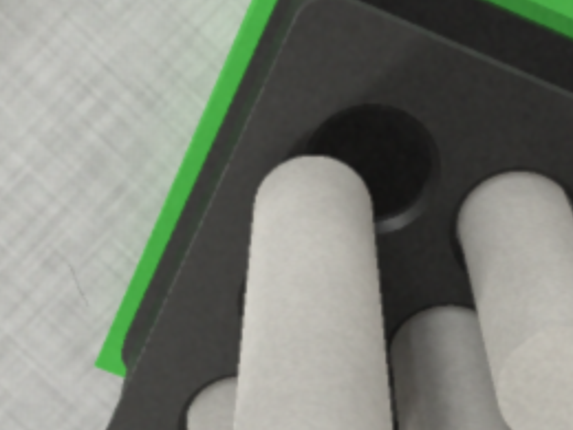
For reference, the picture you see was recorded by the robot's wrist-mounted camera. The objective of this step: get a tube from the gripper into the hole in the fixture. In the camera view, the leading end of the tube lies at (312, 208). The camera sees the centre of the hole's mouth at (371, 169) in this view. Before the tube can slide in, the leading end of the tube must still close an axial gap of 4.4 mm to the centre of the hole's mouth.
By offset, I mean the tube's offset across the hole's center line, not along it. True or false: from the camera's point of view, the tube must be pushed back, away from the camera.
False
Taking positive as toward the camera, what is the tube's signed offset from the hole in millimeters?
-3.8 mm
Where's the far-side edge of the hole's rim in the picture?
(373, 225)
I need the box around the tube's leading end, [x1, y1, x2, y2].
[260, 159, 365, 256]
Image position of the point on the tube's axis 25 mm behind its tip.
(312, 283)
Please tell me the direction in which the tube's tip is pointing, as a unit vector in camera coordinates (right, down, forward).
[0.00, -0.33, 0.94]
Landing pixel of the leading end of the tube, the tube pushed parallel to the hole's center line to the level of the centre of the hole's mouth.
(312, 196)
